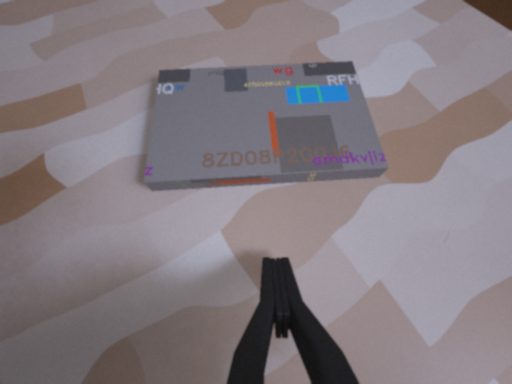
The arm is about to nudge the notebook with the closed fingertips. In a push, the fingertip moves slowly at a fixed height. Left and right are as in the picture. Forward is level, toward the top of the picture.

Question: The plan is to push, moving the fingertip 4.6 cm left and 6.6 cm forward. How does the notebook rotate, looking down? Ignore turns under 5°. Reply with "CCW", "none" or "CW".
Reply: CW
